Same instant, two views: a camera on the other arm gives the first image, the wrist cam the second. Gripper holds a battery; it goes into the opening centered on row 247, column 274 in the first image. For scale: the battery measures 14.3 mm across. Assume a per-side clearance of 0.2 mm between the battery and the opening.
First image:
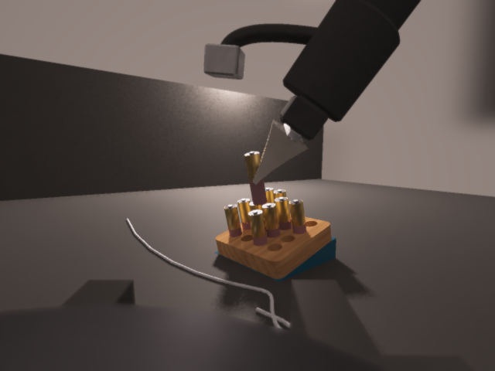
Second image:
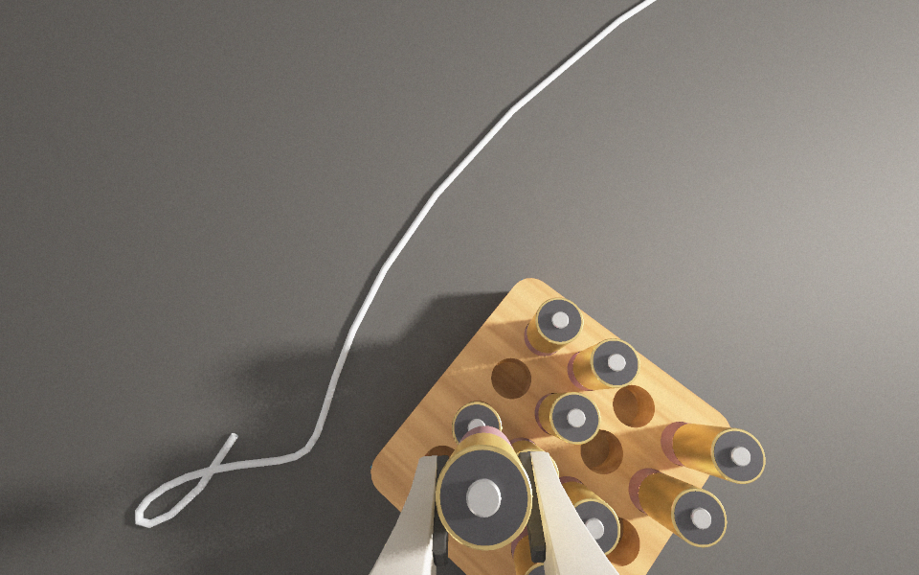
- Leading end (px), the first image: (260, 202)
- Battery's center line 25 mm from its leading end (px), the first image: (256, 178)
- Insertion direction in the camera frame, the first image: [0.17, 0.95, 0.27]
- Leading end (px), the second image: (484, 454)
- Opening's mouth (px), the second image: (442, 467)
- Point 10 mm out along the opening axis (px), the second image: (439, 472)
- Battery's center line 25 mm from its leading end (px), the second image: (484, 469)
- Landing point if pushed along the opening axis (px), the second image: (483, 439)
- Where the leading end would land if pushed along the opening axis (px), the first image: (266, 241)
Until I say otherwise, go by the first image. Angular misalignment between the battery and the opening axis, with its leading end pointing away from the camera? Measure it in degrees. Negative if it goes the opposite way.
1
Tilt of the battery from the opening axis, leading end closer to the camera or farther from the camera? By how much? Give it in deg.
1° farther
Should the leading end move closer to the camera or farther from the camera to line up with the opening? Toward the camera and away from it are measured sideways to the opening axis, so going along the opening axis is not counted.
Closer
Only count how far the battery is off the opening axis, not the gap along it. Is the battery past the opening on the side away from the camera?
Yes
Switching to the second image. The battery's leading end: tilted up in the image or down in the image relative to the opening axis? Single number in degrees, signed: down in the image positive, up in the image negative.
0
